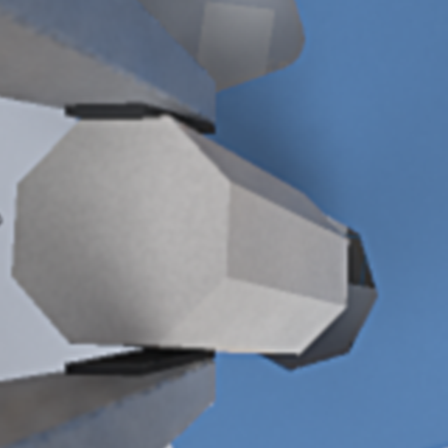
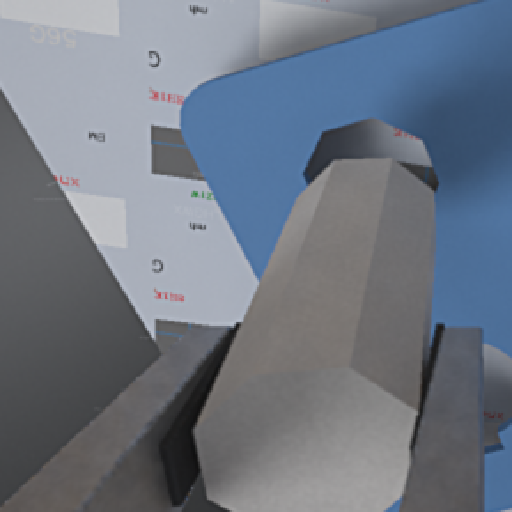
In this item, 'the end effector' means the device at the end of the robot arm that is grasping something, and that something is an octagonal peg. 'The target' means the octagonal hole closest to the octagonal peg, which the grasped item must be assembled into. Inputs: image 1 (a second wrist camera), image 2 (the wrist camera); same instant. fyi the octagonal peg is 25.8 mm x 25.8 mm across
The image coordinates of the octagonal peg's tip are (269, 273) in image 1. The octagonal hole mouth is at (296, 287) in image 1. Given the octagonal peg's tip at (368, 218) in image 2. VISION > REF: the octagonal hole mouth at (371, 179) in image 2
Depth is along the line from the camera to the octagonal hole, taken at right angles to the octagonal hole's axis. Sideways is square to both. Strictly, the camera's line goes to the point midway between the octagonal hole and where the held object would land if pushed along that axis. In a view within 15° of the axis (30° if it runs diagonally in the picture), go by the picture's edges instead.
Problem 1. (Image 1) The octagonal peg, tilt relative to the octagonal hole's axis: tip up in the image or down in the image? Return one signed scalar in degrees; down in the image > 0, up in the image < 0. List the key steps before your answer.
Tip at (269, 273)
50 mm back along its center line: (135, 234)
If it were straight, that would be at (135, 279)
The difference has a component of 45.0 px up in the image
At about 8.58 px/mm, that's 45.0 / 8.58 = 5.2 mm
Its back end leans asin(5.2 / 50) = 6° that way, so its tip points down in the image
Answer: 6
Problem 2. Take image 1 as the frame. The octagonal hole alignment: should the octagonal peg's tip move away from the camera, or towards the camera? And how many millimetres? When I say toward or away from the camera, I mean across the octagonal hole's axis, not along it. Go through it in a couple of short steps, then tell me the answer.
Image 1: tip at (269, 273), octagonal hole at (296, 287)
Image 2: tip at (368, 218), octagonal hole at (371, 179)
Let g be the gap along the axis, d the offset away from image 1's camera, and s the offset downward in image 1
s ≈ -2.8 mm
In image 1 it looks 4.0 mm out along the axis: 0.29 g + 0.96 d + 0.02 s = 4.0
In image 2 it looks 7.0 mm out along the axis: 0.52 g - 0.74 d + 0.43 s = 7.0
Solving: g = 15.2 mm, d = -0.4 mm
Answer: 0.4 mm away
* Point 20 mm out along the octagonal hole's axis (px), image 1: (260, 291)
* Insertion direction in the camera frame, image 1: [0.17, 0.00, 0.98]
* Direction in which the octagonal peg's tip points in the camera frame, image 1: [0.18, 0.11, 0.98]
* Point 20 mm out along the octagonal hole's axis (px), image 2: (347, 231)
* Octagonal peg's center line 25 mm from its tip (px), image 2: (349, 300)
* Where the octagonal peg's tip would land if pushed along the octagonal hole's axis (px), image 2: (384, 180)
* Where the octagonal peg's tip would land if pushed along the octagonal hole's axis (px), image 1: (296, 271)
